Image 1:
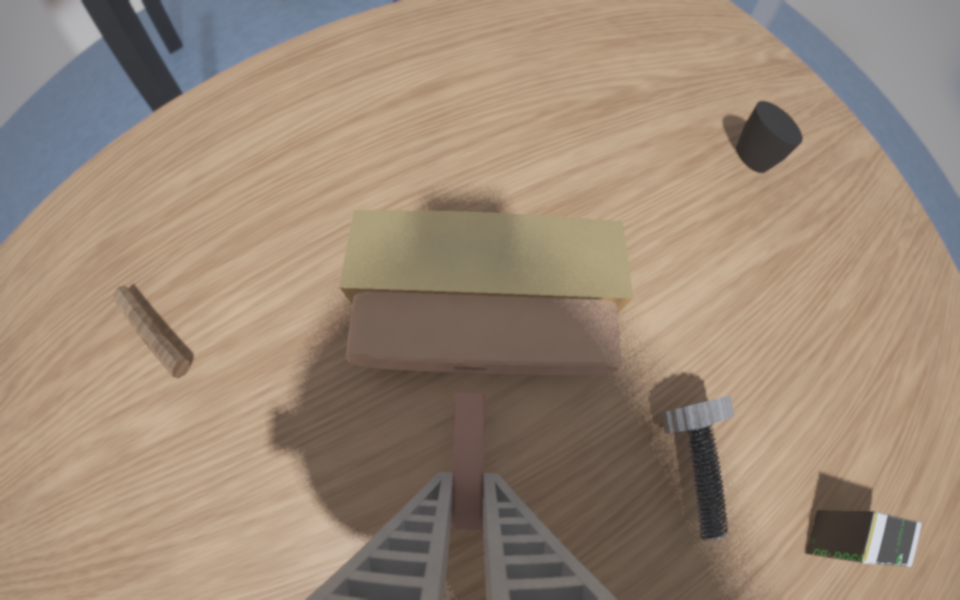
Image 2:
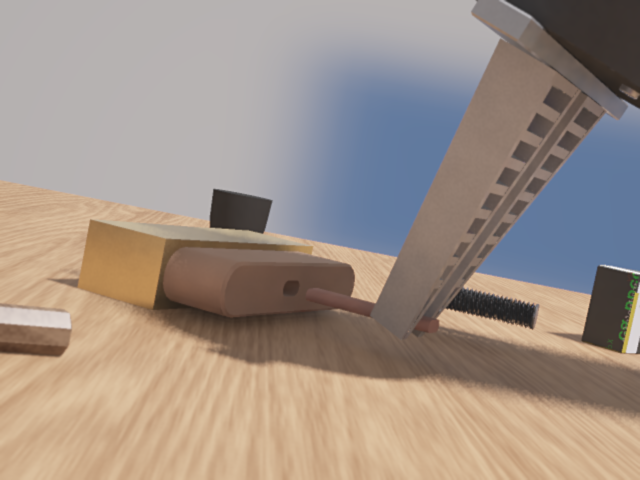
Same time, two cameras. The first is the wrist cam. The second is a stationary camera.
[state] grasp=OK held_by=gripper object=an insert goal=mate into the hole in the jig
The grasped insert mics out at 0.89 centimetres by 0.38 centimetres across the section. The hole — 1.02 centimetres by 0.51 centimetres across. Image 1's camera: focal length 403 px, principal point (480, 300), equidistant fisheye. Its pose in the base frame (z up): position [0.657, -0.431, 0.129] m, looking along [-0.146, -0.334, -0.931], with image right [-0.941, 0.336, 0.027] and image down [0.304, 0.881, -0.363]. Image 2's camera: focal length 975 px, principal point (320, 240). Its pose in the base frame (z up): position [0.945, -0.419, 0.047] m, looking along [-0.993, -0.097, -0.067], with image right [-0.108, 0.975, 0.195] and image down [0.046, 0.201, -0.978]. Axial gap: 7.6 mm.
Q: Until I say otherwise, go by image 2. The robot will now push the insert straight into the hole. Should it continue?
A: Yes. It's lined up and straight, so guide it straight in.
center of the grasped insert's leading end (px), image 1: (470, 393)
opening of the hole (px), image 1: (471, 368)
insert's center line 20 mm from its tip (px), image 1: (468, 461)
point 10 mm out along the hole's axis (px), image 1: (470, 401)
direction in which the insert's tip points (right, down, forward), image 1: [0.02, -0.93, 0.36]
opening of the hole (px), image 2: (291, 288)
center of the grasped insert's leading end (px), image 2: (312, 294)
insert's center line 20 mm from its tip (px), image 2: (371, 309)
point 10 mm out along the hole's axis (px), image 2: (319, 295)
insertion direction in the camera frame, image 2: [-0.87, -0.20, 0.45]
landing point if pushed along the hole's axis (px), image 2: (291, 288)
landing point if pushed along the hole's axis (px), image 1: (471, 368)
